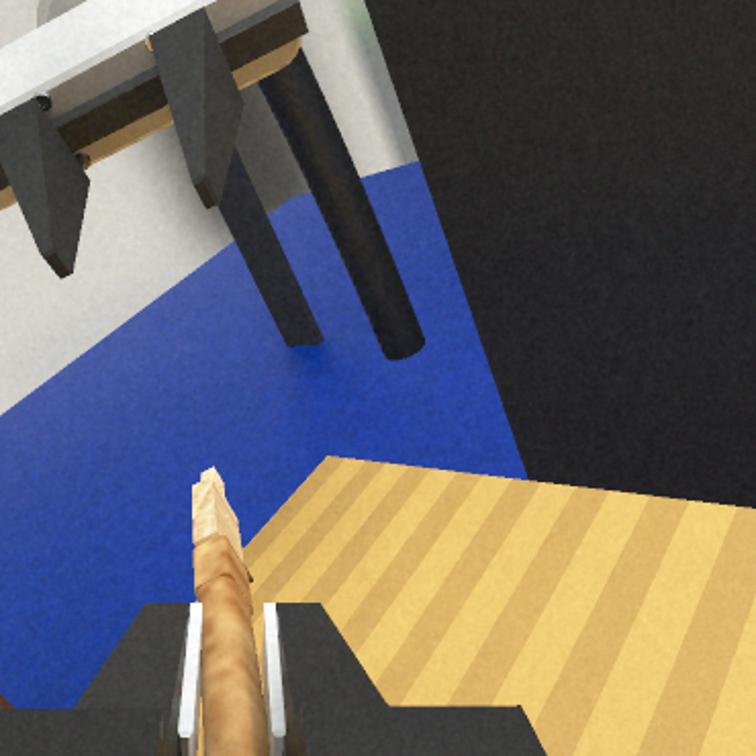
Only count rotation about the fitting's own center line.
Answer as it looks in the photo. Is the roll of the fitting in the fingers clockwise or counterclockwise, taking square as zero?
counterclockwise
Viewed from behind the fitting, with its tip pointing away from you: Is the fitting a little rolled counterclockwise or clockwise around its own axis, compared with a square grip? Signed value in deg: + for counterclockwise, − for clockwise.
27.8
